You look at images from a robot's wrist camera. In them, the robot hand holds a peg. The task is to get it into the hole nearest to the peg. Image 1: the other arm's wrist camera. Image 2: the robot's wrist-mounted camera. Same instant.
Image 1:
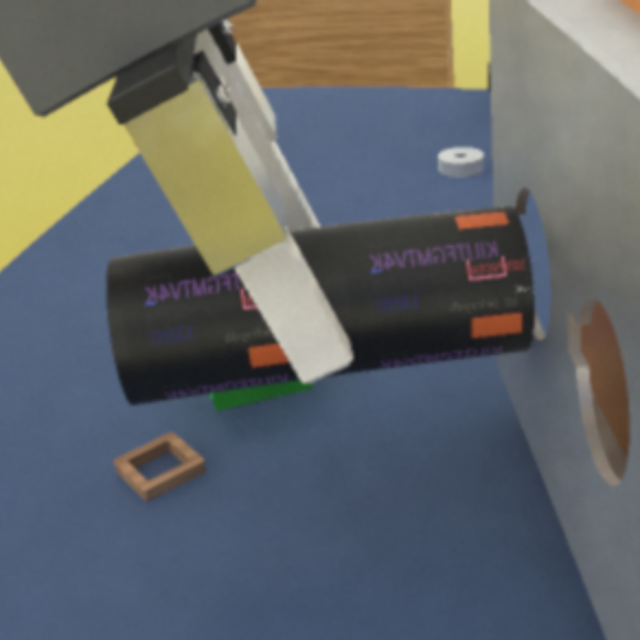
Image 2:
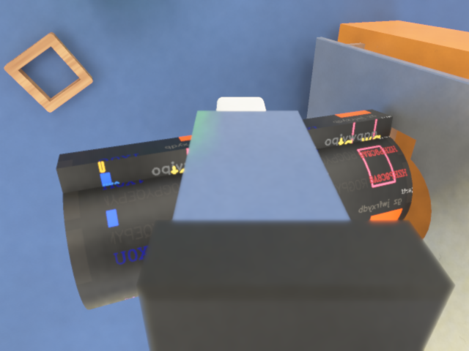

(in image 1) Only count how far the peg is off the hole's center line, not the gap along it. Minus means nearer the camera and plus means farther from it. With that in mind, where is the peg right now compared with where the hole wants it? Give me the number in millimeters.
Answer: +7.7 mm
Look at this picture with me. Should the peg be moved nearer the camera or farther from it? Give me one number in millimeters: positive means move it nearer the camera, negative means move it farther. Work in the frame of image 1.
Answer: +7.7 mm
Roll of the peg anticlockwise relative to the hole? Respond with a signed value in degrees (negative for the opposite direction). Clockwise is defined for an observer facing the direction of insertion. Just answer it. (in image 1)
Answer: 5
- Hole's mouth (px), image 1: (531, 263)
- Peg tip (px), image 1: (517, 278)
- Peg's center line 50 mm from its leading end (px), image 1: (333, 300)
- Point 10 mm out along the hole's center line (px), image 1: (494, 267)
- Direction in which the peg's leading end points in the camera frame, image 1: [0.98, -0.14, 0.11]
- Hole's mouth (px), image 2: (385, 197)
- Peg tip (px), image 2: (371, 178)
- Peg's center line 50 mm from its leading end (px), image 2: (253, 203)
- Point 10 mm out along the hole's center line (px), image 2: (364, 202)
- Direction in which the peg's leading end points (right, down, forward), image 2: [0.94, -0.17, 0.29]
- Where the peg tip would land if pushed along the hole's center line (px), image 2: (376, 177)
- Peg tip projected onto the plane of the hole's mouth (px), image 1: (526, 277)
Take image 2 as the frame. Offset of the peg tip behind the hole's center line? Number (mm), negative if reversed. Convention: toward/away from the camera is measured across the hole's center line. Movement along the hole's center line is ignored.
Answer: 1.7
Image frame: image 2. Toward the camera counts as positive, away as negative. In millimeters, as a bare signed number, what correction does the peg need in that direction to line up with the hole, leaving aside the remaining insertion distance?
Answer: 1.7
